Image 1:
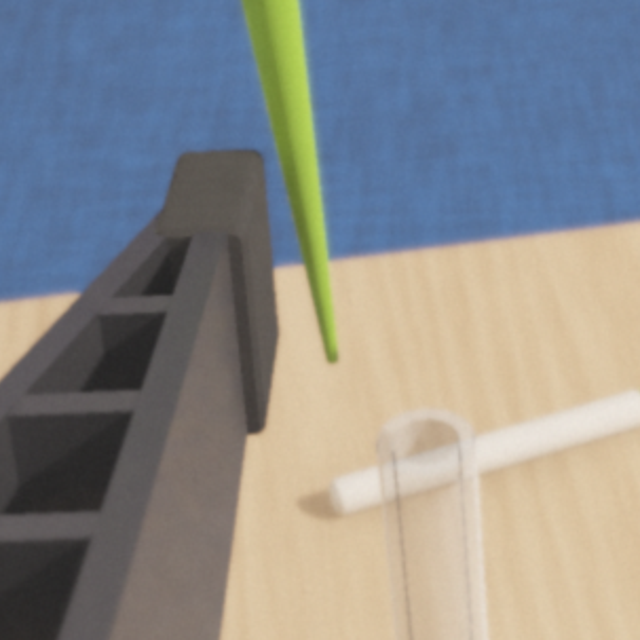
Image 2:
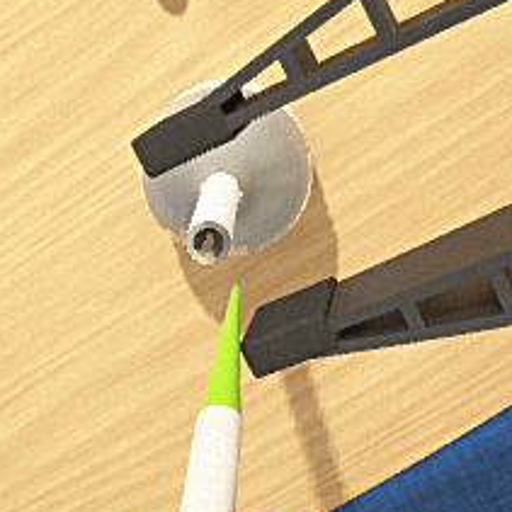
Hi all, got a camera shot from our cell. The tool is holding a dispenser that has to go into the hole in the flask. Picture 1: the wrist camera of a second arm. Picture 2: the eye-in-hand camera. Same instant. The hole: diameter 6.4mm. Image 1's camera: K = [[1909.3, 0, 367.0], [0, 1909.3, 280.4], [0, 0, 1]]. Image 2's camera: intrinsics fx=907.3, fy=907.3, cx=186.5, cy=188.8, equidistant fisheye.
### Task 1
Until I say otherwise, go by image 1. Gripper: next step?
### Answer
Swing the dispenser's rear end 3 deg right and 2 deg closer to the camera, pivoting on its tip. Move the dispenser 7.7 mm right and 2.5 mm farther from the camera. Then guide it straight in.
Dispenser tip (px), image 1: (332, 360)
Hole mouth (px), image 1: (425, 441)
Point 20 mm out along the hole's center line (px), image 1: (411, 267)
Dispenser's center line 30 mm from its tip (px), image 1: (279, 57)
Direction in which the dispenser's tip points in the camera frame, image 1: [0.13, 0.82, 0.55]
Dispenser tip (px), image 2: (236, 286)
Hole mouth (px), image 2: (208, 242)
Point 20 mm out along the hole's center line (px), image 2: (201, 270)
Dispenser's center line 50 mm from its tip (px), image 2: (220, 414)
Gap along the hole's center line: 12.6 mm
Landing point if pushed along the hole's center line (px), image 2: (238, 267)
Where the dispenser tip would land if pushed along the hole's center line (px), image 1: (344, 467)

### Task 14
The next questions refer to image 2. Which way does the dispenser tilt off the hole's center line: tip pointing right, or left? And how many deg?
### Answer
0 deg
